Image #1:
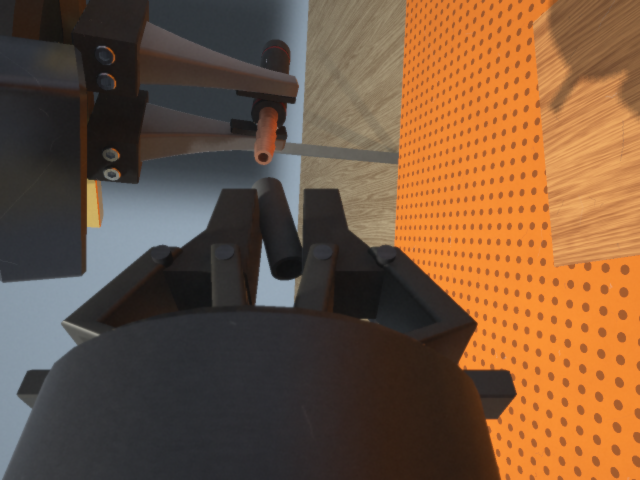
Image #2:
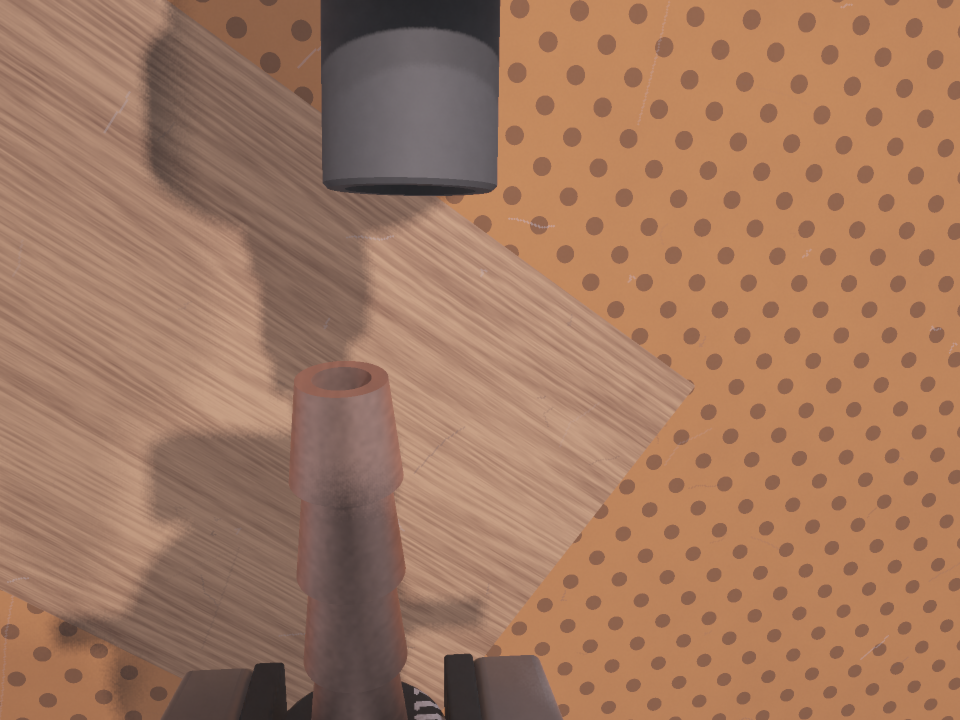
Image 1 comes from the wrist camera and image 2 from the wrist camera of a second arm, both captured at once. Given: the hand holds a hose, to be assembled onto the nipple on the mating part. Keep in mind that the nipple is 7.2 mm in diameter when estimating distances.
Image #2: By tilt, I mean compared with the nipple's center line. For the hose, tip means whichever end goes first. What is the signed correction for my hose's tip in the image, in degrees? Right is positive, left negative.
2°

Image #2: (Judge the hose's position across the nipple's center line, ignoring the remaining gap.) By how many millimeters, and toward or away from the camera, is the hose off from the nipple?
2.5 mm away from the camera.

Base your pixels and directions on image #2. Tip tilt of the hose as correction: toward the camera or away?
As correction, the tip should be tilted 15° away from the camera.

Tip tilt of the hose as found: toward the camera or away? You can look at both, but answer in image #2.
As found, the tip is tilted 15° toward the camera.

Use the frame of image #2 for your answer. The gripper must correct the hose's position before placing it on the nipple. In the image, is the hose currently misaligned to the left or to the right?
To the right

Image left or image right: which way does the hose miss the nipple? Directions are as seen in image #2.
Image right

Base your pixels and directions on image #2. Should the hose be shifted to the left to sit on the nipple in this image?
Yes
